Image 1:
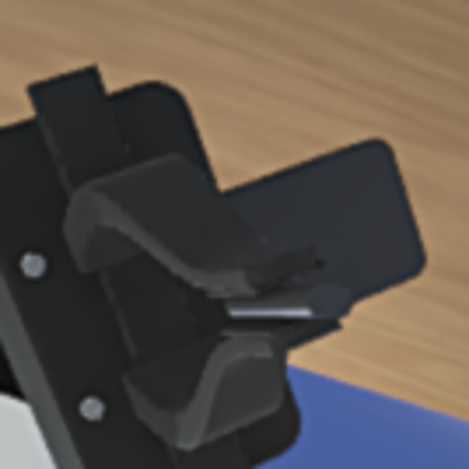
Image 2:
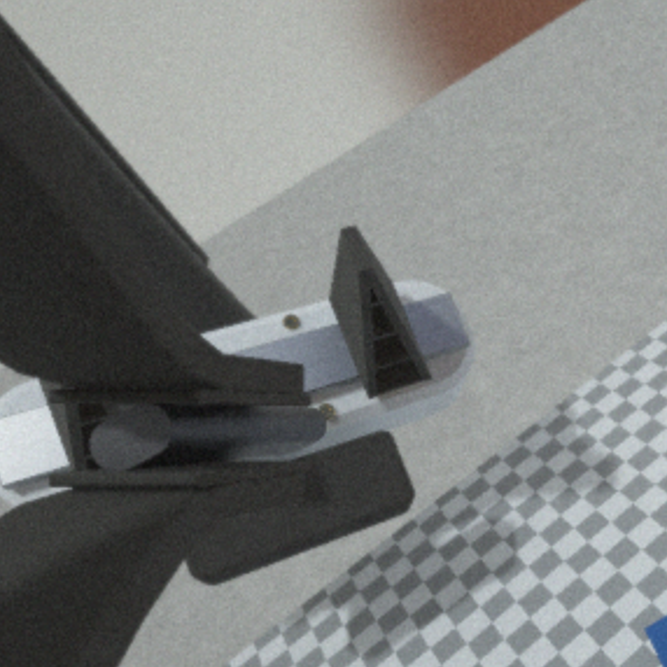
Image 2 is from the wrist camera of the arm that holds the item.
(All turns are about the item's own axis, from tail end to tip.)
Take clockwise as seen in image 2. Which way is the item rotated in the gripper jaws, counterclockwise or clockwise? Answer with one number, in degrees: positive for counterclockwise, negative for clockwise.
27
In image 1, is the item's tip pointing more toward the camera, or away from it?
toward
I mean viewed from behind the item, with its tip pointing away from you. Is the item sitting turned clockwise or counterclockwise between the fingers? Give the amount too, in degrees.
counterclockwise, 27°
